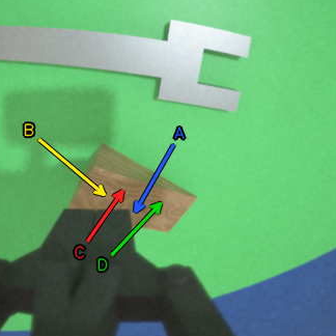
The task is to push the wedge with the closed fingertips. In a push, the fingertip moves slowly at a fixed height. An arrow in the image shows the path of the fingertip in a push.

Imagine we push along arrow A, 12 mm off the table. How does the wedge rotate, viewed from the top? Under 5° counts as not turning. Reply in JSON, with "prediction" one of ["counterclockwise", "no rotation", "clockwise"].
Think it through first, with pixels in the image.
The push goes from [173, 145] to [135, 211].
In the image, it goes mostly down.
The center of mass is at [123, 192].
The push's line passes right of the center of mass.
Pushing down, right of the center of mass, turns it clockwise.
Answer: {"prediction": "clockwise"}
